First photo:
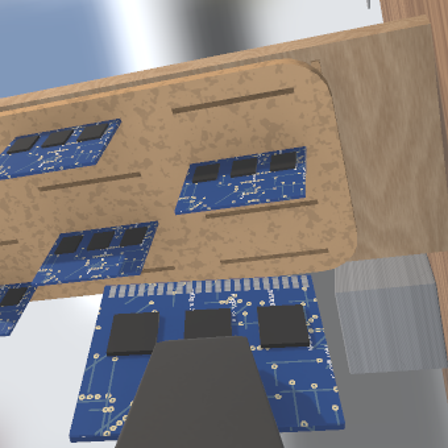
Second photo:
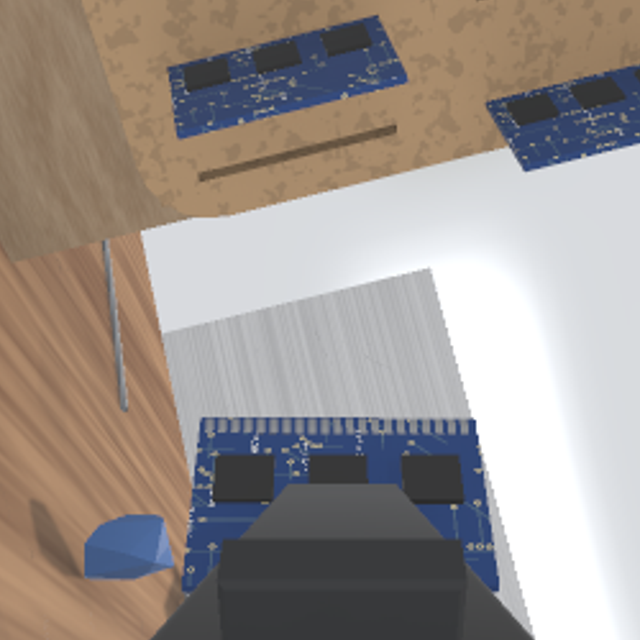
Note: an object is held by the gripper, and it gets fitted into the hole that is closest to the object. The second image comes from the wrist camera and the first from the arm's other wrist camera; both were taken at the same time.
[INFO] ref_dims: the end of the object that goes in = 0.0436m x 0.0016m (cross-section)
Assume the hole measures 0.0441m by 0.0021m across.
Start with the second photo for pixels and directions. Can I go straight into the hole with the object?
Not yet. Swing the object's tail end 9° right, pivoting on its leading end. Turn it 11° counterclockwise, as seen from its tail end. Shift the object 6 mm right. Then guide it straight in.
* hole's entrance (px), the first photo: (231, 101)
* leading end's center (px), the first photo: (207, 282)
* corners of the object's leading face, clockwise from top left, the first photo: (106, 284), (309, 274), (309, 280), (107, 290)
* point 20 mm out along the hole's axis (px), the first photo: (224, 127)
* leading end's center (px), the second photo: (338, 420)
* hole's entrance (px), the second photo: (297, 153)
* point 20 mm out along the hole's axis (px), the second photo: (310, 197)
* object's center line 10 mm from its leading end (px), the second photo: (339, 463)
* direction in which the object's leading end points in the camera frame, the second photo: [-0.01, -0.72, 0.70]
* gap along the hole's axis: 92 mm
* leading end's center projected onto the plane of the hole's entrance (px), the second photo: (272, 160)
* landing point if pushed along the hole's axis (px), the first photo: (246, 97)
